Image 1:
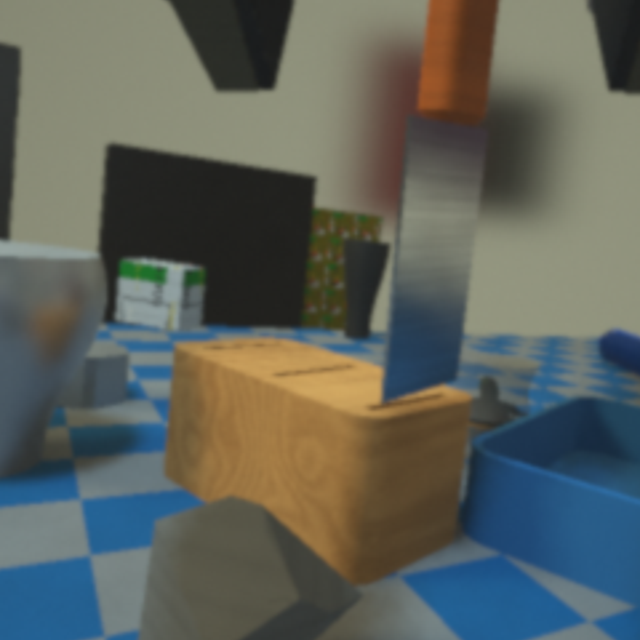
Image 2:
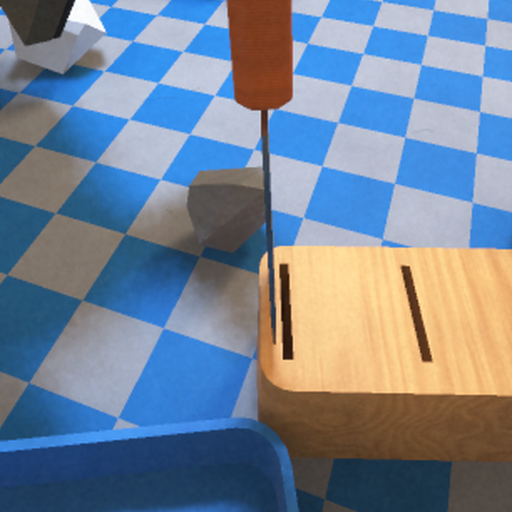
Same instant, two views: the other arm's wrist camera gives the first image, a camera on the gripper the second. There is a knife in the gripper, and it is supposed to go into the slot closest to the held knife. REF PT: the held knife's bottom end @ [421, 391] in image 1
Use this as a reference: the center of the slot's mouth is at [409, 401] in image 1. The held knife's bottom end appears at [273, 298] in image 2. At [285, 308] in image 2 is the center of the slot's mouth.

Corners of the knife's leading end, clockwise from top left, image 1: [380, 403], [454, 380], [456, 380], [382, 403]
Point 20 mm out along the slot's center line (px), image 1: [419, 318]
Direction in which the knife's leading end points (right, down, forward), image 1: [-0.11, 0.97, 0.20]
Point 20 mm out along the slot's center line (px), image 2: [290, 260]
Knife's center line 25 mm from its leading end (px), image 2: [269, 228]
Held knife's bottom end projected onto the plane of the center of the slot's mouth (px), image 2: [272, 306]
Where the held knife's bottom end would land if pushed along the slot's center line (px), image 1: [419, 405]

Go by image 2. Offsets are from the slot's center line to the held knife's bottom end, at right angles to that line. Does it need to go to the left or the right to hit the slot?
right

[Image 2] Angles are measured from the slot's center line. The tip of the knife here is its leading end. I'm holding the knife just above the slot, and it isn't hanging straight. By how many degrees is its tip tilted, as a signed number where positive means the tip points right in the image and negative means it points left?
4°

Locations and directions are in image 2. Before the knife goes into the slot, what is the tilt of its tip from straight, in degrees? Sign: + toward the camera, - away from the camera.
+5°

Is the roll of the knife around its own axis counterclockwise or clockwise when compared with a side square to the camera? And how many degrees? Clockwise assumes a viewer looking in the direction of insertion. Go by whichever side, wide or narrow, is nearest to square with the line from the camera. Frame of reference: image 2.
Clockwise, 1 degree
